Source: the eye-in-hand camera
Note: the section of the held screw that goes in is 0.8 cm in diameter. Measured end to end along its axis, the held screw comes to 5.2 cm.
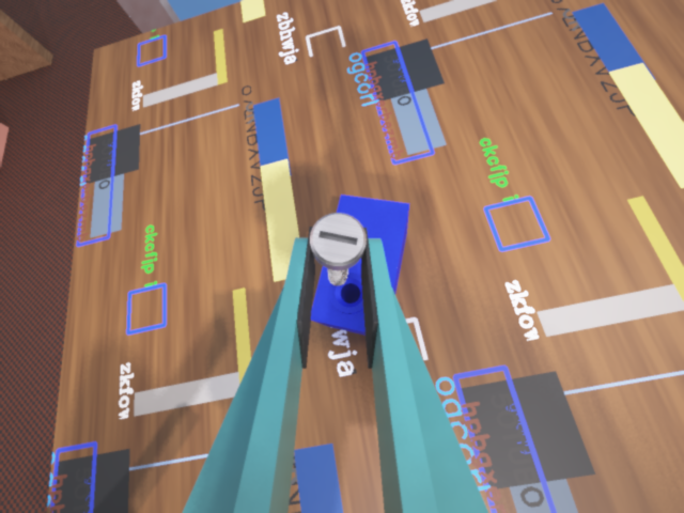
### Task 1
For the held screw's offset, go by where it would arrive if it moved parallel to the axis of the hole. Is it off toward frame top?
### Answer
Yes

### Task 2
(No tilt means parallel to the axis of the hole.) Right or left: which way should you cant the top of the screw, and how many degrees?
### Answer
Left, 10 degrees

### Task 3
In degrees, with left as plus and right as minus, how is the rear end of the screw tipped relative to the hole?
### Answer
-10°

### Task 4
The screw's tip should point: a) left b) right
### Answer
b

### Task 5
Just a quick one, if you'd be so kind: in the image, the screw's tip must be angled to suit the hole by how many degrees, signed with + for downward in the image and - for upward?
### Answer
+2°

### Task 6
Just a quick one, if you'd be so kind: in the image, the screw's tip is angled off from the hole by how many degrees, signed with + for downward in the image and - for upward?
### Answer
-2°

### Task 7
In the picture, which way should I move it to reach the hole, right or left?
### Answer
right

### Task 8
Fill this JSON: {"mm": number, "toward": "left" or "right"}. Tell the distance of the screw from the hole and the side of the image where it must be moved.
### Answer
{"mm": 5, "toward": "right"}

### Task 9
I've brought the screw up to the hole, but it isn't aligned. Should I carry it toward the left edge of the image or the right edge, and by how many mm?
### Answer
The right edge, 5 mm
